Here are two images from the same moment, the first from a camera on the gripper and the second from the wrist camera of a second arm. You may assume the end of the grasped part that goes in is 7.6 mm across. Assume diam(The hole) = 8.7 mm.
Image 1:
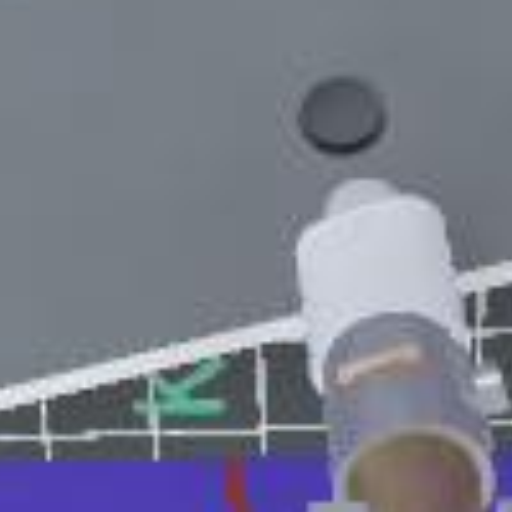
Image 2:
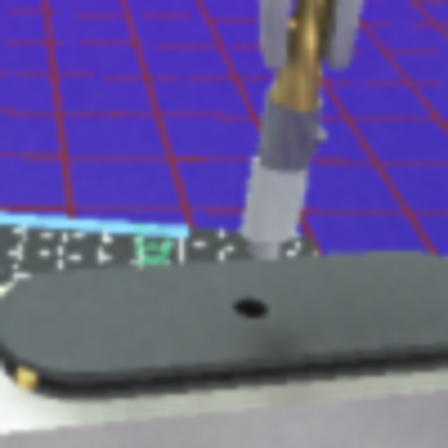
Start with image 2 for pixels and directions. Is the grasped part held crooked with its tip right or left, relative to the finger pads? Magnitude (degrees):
6° left

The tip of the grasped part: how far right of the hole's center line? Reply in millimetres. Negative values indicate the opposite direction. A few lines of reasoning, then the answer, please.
Tip at (264, 252), hole at (251, 308)
Gap along the axis ≈ 17.1 mm
Pushed straight in, it lands at (255, 311)
Its miss has a component of 5.2 px right
Scale that way ≈ 4.04 px/mm
Offset = 5.2 / 4.04 = 1.3 mm
So: +1.3

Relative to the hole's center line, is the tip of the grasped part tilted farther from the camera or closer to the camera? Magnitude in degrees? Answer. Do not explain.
2° farther
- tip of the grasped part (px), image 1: (365, 211)
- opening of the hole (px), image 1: (342, 116)
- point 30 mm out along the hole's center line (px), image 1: (361, 270)
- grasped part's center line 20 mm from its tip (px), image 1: (386, 334)
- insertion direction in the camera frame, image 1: [-0.06, -0.56, 0.83]
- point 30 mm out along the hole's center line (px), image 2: (266, 201)
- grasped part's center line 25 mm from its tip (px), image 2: (282, 160)
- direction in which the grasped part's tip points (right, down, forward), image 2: [-0.11, 0.82, 0.57]
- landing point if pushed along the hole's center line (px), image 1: (354, 128)

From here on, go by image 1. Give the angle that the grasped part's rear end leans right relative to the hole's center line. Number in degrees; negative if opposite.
+1
